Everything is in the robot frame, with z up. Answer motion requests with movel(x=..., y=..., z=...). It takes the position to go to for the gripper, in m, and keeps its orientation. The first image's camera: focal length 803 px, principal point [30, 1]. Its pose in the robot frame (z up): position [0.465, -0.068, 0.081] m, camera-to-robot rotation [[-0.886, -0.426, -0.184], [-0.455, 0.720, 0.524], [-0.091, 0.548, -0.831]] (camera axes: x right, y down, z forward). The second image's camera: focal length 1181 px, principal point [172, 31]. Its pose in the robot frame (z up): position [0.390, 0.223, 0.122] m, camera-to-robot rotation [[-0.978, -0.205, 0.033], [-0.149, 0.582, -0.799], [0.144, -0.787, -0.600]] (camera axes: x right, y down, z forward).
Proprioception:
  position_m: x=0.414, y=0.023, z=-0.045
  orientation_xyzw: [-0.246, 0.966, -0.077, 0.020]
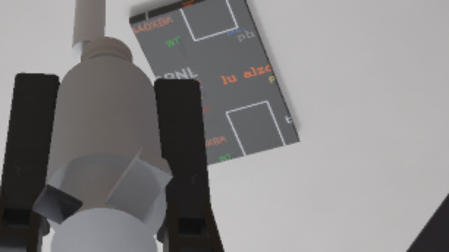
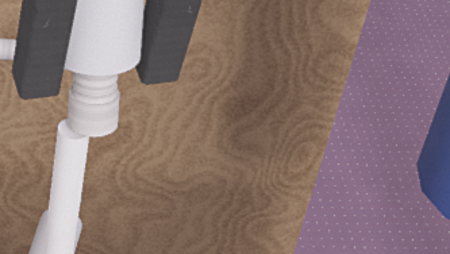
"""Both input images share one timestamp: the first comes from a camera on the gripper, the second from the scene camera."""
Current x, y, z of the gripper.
x=0.414, y=0.023, z=-0.045
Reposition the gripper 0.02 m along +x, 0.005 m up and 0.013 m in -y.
movel(x=0.434, y=0.010, z=-0.040)
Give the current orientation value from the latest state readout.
[-0.246, 0.966, -0.077, 0.020]
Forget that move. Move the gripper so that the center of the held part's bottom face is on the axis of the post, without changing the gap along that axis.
movel(x=0.418, y=0.024, z=-0.045)
